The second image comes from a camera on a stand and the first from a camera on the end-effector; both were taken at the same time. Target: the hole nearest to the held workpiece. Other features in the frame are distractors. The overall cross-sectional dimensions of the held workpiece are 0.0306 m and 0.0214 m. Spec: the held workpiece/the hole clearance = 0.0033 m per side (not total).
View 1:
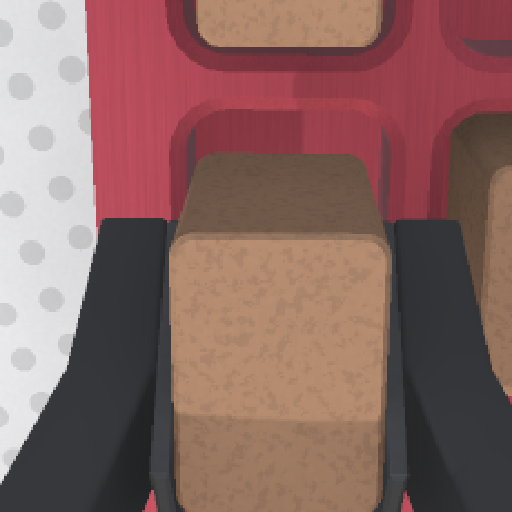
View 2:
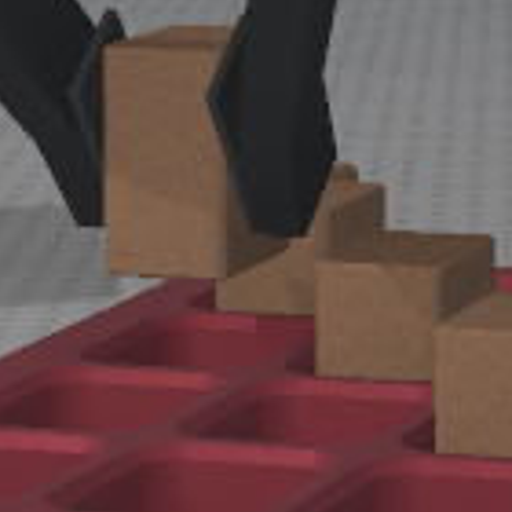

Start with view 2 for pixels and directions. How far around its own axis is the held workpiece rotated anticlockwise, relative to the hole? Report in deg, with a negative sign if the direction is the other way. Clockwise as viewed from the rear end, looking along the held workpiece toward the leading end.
0
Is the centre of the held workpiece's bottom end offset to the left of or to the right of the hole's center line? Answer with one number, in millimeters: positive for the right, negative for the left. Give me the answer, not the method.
-1
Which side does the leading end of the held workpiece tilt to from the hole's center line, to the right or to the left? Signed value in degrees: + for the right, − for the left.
0
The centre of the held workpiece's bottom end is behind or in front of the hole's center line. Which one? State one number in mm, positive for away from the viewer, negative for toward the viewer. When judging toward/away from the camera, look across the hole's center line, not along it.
1
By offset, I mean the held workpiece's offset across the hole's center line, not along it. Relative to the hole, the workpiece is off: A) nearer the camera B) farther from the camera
B
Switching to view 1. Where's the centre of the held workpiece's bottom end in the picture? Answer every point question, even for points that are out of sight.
(280, 269)
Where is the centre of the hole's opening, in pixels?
(287, 246)
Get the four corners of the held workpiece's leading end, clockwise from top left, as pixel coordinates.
(199, 156), (362, 157), (355, 375), (203, 374)
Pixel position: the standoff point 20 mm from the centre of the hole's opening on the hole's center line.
(287, 293)
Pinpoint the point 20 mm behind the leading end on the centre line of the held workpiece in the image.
(279, 323)
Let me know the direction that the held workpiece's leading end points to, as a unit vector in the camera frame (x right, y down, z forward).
[0.01, -0.36, 0.93]
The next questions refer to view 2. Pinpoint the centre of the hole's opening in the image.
(204, 340)
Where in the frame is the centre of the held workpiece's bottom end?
(199, 261)
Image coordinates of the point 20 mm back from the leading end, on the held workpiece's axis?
(198, 140)
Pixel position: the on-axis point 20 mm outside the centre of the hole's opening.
(202, 218)
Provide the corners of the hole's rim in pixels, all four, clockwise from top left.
(77, 358), (169, 314), (325, 322), (241, 367)
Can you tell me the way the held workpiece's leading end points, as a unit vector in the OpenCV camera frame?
[0.00, 1.00, 0.08]
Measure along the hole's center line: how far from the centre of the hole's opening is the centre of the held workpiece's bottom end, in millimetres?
13 mm
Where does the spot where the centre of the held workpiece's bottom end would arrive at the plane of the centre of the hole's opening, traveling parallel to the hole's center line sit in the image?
(200, 339)
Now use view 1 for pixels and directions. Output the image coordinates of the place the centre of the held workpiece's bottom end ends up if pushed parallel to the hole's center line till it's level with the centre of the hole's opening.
(280, 241)
